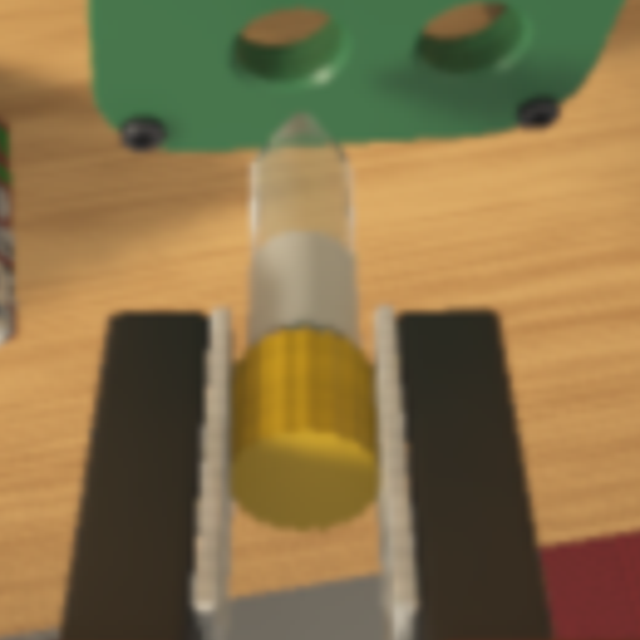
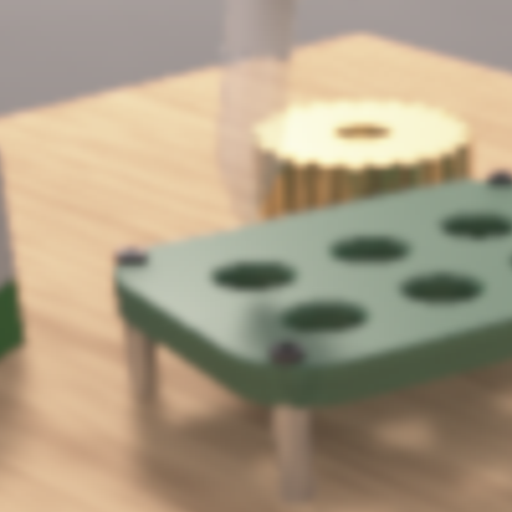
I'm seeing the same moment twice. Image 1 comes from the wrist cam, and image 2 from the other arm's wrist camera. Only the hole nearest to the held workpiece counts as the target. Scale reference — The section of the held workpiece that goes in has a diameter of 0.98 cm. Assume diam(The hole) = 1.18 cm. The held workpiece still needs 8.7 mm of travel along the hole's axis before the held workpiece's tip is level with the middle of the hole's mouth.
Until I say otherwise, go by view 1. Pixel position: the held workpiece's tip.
(301, 122)

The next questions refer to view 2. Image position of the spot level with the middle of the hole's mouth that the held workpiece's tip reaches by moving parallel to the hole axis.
(248, 277)

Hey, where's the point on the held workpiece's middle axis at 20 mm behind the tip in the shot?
(255, 82)

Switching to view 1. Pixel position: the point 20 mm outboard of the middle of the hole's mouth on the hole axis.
(318, 204)

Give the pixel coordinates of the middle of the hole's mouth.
(290, 52)

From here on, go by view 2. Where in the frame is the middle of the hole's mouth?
(254, 275)

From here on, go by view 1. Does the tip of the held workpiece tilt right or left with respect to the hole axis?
Right

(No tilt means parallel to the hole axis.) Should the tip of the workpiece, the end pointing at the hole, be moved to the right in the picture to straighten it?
No

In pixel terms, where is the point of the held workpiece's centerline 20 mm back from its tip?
(302, 246)

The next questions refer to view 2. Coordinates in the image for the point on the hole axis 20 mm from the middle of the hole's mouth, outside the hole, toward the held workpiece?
(243, 144)

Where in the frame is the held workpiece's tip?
(243, 221)

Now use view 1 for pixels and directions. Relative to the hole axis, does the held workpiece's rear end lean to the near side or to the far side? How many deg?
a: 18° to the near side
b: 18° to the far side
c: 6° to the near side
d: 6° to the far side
a

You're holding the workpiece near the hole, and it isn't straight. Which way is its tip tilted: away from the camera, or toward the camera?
away

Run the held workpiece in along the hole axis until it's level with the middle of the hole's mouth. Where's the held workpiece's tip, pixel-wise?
(290, 58)

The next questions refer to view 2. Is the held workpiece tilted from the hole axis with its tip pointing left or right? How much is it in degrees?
10° left

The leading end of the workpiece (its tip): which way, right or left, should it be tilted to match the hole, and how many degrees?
Right, 10°
